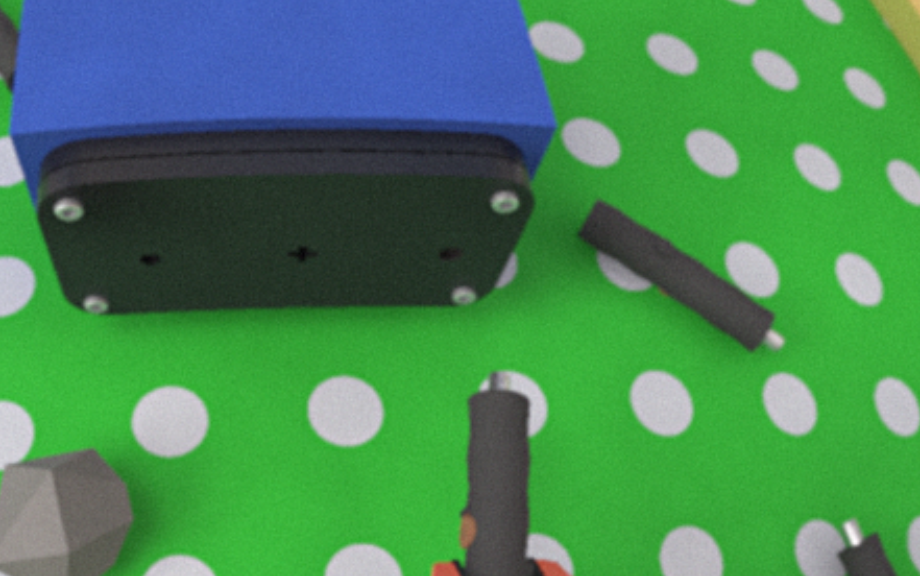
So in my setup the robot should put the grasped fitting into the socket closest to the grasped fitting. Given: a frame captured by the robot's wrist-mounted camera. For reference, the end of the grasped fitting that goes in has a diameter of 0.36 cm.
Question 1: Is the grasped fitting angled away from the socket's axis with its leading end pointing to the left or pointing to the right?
Right
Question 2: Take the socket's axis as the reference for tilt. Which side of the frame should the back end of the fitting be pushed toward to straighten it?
Right
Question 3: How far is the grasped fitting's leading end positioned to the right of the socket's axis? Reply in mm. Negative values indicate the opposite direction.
5
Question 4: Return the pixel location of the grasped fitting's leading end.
(499, 376)
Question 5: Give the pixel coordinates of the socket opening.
(450, 254)
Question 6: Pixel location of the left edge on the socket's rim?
(438, 256)
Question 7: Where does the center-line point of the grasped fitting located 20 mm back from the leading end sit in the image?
(497, 495)
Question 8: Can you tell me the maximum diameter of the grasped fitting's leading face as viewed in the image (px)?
22
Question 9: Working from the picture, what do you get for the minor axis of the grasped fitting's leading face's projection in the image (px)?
10
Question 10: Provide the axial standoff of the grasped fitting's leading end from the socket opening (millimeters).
23
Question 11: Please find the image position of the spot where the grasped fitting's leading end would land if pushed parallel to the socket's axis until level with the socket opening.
(479, 254)
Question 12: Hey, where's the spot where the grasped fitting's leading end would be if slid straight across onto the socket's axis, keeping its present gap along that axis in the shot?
(469, 376)
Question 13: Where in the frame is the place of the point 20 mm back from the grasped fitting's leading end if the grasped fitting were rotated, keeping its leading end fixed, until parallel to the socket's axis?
(515, 496)
